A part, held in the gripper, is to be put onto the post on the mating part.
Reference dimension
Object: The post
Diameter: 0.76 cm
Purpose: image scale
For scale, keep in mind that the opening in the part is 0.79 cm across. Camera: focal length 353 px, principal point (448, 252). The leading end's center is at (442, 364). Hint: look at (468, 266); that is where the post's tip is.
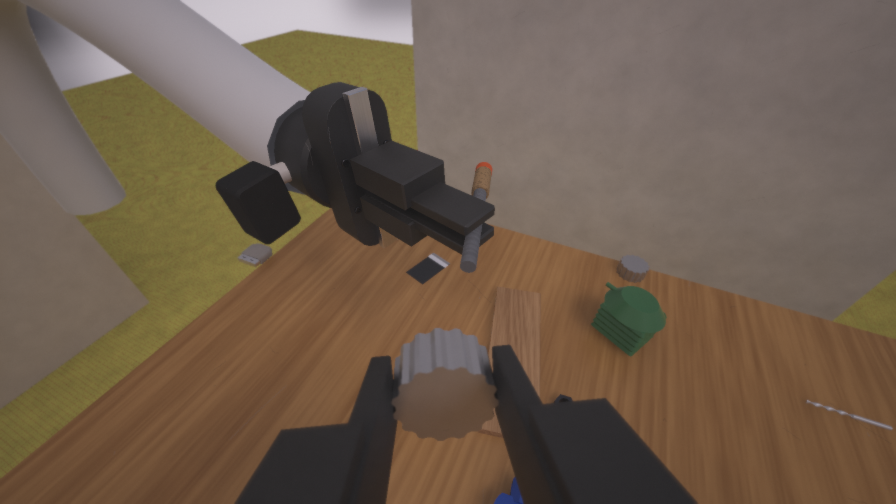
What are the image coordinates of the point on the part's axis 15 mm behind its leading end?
(445, 401)

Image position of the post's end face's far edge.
(467, 272)

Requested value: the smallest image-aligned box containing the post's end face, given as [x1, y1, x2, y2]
[459, 260, 476, 272]

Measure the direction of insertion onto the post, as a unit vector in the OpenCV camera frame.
[0.15, -0.66, 0.74]

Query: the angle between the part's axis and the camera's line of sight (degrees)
45.3 degrees

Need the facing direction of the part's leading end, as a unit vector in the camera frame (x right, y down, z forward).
[-0.07, -0.46, 0.88]

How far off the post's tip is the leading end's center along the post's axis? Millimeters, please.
53 mm

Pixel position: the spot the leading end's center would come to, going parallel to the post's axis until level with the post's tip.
(461, 259)

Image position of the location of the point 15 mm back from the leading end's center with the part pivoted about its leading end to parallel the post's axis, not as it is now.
(434, 408)

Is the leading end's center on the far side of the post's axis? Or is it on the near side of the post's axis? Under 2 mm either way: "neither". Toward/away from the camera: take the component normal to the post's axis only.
near side

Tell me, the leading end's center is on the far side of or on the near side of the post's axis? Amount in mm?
near side, 4 mm

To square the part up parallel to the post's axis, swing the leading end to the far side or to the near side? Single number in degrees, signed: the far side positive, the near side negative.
-15.7

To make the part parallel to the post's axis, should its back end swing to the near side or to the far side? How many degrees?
far side, 15.7 degrees

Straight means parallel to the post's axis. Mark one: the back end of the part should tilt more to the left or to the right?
left

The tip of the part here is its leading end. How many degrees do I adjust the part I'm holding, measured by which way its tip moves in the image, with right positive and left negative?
11.4°
